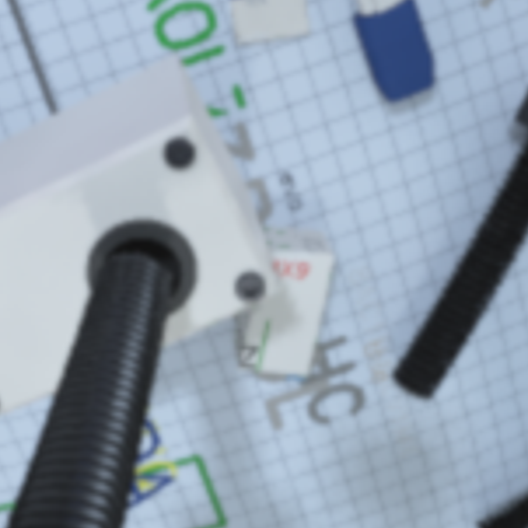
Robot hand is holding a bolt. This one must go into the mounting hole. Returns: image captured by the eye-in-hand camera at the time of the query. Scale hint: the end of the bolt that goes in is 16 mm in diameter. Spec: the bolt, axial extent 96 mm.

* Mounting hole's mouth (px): (141, 274)
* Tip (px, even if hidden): (133, 286)
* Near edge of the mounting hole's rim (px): (142, 236)
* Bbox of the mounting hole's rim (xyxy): [101, 237, 182, 310]
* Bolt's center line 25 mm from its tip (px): (114, 356)
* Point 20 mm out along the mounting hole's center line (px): (141, 315)
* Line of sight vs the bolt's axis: 31 degrees
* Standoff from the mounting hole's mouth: 11.2 mm
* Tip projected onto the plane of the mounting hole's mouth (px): (134, 264)

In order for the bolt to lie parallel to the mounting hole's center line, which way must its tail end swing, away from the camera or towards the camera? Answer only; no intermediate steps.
Towards

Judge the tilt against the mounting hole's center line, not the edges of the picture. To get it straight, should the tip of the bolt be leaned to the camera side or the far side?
Lean it 6° to the far side.

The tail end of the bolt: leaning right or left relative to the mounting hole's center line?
Left

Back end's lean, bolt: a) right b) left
b
